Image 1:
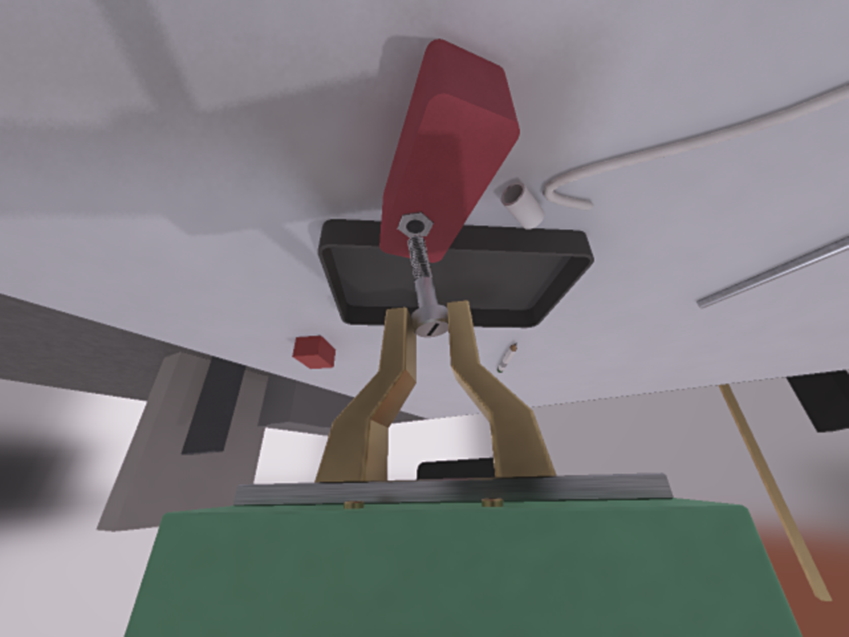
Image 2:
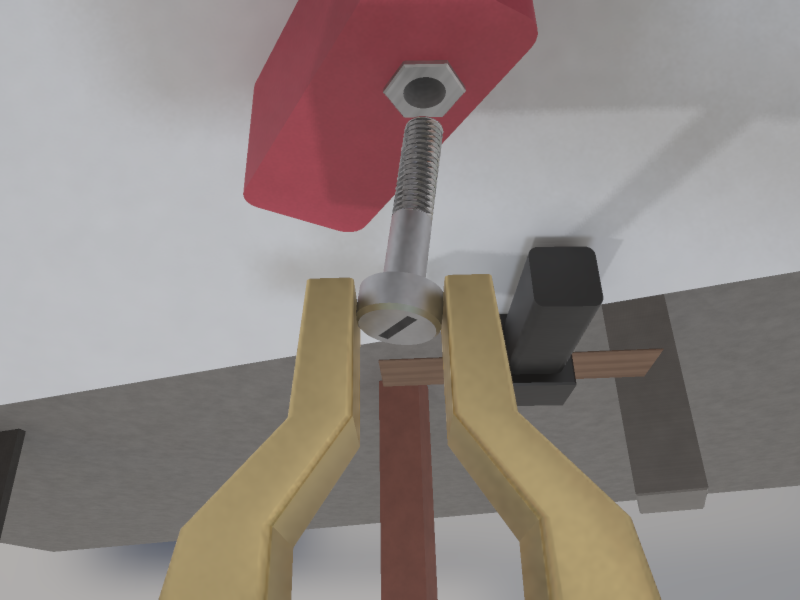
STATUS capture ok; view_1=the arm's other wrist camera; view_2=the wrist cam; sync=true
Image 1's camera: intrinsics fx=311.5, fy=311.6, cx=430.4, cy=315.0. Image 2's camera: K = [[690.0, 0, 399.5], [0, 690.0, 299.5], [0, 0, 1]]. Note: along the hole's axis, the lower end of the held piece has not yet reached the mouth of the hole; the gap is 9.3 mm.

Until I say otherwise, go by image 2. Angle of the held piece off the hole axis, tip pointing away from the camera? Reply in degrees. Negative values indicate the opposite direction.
1
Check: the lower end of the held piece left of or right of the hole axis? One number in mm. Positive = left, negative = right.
0
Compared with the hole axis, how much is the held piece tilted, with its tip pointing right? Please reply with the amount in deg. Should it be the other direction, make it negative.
8
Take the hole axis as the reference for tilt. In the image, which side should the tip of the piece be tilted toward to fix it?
Left
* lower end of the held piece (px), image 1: (416, 241)
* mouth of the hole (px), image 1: (415, 226)
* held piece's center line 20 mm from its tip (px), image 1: (422, 276)
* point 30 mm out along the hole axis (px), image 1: (415, 279)
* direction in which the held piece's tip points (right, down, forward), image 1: [-0.17, -0.87, 0.47]
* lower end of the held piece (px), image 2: (424, 128)
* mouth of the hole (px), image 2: (424, 93)
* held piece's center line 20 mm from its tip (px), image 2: (413, 207)
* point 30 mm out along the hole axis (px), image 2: (430, 210)
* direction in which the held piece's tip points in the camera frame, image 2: [0.12, -0.87, 0.47]
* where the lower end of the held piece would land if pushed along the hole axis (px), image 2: (422, 94)
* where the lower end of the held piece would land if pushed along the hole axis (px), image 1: (416, 225)
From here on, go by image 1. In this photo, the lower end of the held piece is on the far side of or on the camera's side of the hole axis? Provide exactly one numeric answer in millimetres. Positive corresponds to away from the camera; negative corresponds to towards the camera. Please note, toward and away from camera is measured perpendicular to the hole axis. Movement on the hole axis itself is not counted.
-1
